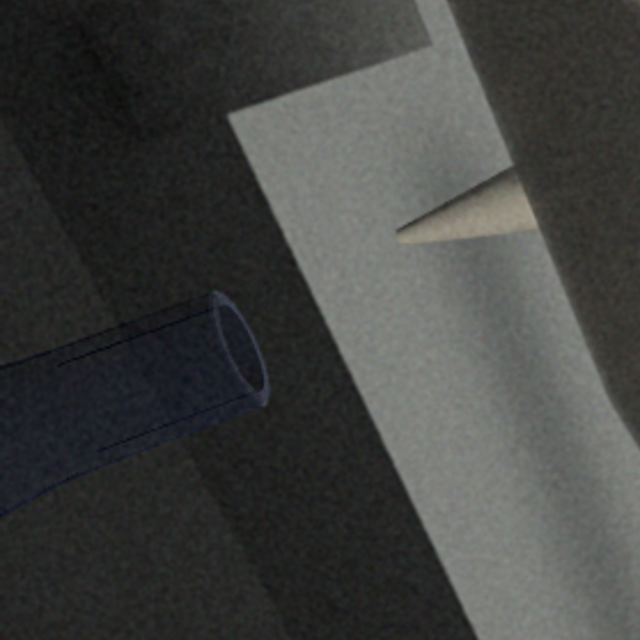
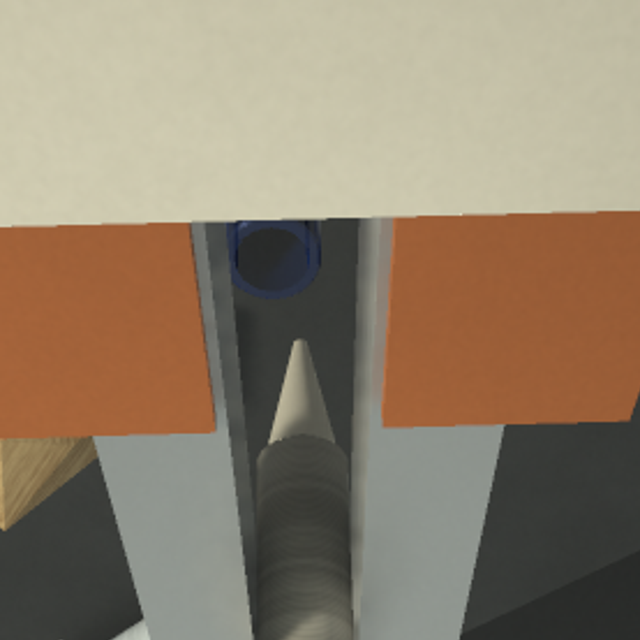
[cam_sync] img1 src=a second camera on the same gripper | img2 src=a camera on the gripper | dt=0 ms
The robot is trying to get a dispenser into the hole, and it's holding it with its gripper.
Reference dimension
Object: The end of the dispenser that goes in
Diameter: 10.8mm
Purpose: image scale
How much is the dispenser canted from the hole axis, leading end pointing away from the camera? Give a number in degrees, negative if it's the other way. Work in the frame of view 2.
-3.5
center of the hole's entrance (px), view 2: (272, 260)
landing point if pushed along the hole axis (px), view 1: (216, 303)
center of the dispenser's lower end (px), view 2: (300, 344)
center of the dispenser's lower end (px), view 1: (397, 238)
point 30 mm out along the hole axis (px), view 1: (457, 267)
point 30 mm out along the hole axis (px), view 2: (275, 400)
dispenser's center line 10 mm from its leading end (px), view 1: (470, 215)
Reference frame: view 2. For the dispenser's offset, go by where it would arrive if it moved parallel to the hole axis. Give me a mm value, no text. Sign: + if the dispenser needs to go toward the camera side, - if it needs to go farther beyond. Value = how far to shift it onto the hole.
-6
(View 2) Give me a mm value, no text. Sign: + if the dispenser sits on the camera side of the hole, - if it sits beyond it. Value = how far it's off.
6
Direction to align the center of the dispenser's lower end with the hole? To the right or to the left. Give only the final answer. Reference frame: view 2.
left
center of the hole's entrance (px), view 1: (242, 347)
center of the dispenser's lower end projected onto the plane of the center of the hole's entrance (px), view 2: (296, 230)
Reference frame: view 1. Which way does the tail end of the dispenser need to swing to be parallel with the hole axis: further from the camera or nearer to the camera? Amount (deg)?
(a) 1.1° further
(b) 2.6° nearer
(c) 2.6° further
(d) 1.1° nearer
b
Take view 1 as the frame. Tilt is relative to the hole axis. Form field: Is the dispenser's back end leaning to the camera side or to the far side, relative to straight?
The back end leans 2.6° to the far side.
